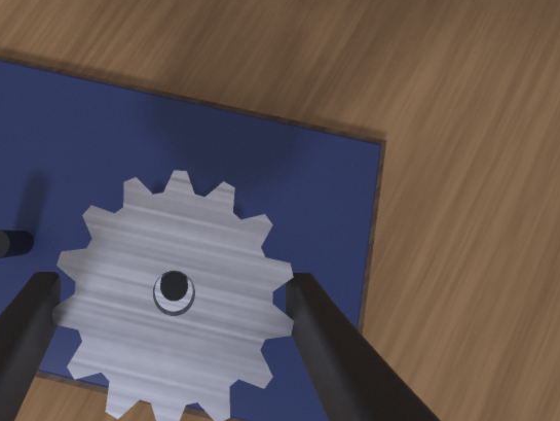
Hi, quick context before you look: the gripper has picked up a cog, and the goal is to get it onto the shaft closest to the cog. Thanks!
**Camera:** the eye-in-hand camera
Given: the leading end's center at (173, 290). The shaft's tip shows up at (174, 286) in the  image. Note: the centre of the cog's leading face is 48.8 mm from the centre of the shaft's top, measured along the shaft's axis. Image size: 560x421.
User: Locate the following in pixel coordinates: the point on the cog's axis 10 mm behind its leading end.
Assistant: (173, 291)
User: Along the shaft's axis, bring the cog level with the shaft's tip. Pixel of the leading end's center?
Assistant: (173, 276)
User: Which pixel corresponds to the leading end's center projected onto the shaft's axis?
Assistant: (174, 303)
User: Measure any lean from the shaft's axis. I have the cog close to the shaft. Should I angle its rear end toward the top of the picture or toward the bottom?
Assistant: Bottom
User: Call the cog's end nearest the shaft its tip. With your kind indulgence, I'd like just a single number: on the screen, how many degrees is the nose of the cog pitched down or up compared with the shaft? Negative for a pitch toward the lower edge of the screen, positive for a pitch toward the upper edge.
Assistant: -3°
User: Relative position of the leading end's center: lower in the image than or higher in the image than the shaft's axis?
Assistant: higher
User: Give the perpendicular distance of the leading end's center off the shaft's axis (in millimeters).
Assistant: 2.8
